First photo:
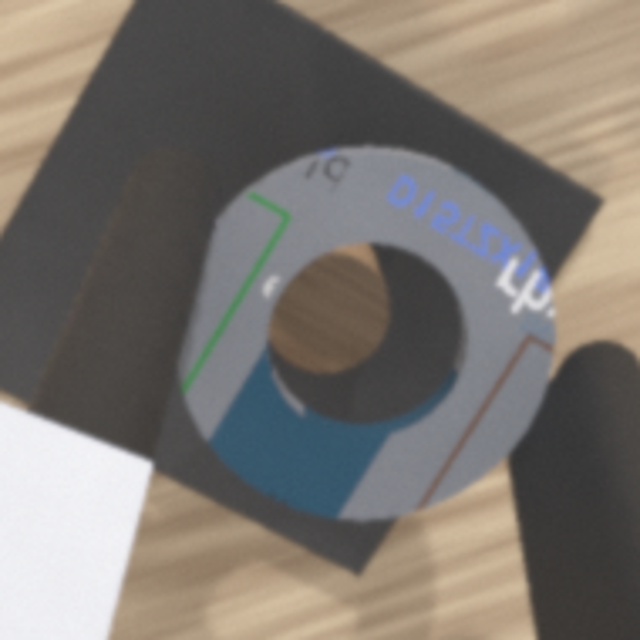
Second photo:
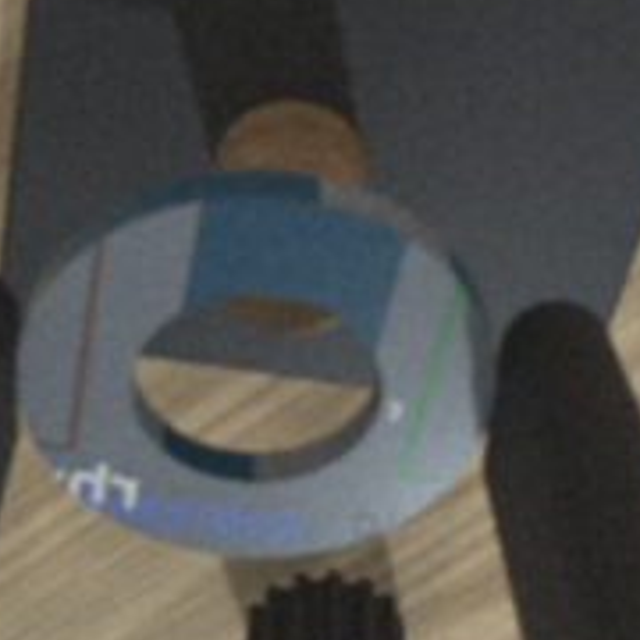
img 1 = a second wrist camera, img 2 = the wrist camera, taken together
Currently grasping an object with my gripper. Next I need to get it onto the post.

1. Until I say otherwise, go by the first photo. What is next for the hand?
Swing the object's back end 2.1° farther from the camera, pivoting on its leading end. Shift the object 4 mm left. Then guide it straight on.
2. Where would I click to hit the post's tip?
(326, 312)
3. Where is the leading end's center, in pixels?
(364, 331)
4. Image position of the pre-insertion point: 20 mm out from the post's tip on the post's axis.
(336, 364)
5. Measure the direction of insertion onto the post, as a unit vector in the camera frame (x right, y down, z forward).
[-0.09, -0.25, 0.97]
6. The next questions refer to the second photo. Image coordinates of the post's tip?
(290, 270)
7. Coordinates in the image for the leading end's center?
(256, 361)
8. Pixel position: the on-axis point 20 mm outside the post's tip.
(291, 400)
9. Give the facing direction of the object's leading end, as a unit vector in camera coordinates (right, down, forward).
[0.01, -0.62, 0.79]
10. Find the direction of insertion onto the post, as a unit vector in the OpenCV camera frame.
[0.01, -0.58, 0.81]
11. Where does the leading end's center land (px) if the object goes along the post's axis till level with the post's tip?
(257, 290)
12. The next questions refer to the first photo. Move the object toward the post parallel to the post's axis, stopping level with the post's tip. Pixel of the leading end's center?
(357, 303)
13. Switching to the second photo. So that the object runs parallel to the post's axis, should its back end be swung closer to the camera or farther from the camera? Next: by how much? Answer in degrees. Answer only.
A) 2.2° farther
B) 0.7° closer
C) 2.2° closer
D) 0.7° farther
C
